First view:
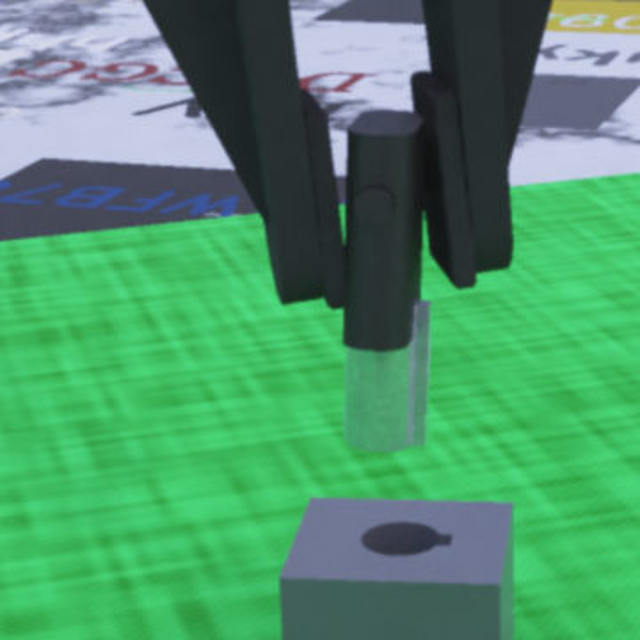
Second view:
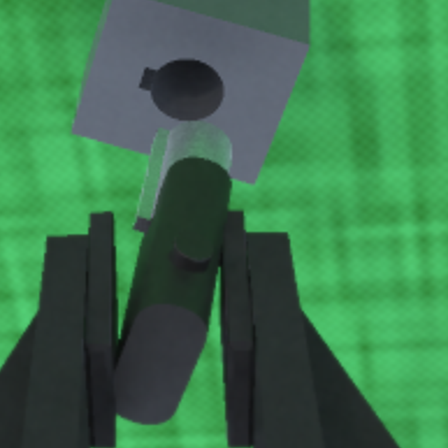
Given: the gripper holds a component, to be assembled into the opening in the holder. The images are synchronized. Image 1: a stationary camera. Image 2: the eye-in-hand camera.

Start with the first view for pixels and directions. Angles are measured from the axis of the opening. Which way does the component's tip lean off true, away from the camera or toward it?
Toward
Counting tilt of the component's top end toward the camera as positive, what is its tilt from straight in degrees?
-4°
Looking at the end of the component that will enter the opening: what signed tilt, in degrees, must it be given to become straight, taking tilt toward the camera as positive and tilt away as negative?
-4°
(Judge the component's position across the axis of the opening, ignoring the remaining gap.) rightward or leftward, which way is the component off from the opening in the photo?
leftward
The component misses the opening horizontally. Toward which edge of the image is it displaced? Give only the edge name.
left
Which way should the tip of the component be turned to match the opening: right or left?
Right
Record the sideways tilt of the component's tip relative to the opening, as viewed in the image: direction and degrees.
Left, 3°
